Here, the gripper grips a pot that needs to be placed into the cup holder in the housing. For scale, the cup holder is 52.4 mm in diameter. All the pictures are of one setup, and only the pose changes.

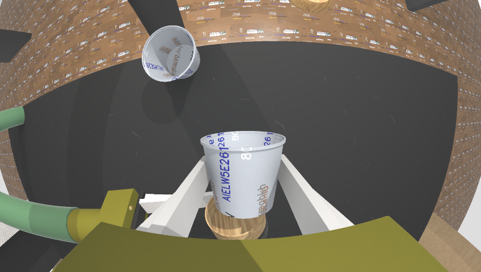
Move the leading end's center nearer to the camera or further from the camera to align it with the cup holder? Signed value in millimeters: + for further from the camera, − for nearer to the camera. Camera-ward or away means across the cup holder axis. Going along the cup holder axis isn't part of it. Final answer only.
2.8
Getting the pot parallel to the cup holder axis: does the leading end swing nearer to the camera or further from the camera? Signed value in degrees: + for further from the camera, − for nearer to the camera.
22
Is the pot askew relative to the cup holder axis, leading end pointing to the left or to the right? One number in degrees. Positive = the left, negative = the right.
12
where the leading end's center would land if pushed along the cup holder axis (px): (246, 208)
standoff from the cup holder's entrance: 11.4 mm

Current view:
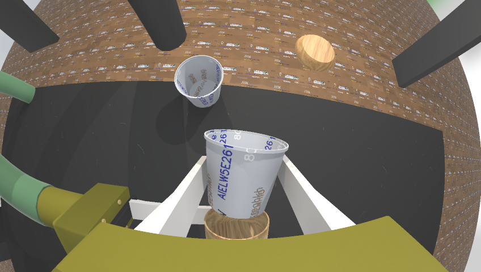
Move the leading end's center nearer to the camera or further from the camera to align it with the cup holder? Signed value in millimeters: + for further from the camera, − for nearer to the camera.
-7.8
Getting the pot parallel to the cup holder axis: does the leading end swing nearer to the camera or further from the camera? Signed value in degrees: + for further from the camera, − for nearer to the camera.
0
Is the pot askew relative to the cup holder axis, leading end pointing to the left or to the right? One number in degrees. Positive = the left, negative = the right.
7
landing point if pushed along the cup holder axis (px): (236, 213)
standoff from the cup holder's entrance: 12.5 mm

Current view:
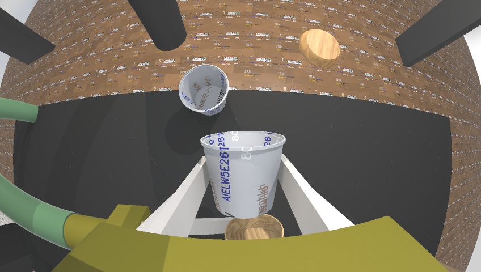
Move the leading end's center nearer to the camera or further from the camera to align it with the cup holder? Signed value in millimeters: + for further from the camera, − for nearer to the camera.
-4.1
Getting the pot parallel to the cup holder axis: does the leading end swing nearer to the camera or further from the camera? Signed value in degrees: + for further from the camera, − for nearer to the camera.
5
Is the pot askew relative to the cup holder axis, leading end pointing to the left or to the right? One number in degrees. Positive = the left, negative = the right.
2
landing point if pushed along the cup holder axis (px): (246, 228)
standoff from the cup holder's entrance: 32.1 mm

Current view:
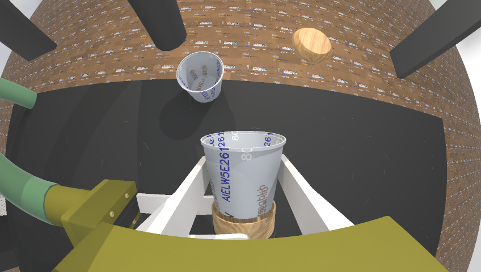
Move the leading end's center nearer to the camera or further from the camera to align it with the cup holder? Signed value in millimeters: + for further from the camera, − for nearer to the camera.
0.0
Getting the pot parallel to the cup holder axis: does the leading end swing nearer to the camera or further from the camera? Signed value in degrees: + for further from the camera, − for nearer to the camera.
0
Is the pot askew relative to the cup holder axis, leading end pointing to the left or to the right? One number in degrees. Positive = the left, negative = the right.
1
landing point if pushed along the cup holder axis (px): (243, 204)
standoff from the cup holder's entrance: 3.1 mm

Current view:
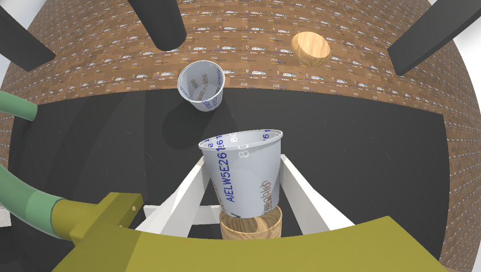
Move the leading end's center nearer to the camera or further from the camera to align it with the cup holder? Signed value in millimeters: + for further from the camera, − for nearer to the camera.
0.0
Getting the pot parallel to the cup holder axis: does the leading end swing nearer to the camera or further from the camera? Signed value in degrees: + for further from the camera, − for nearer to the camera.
1
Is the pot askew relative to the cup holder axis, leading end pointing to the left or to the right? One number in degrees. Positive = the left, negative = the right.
-5
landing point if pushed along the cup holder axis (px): (250, 213)
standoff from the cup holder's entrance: 12.7 mm
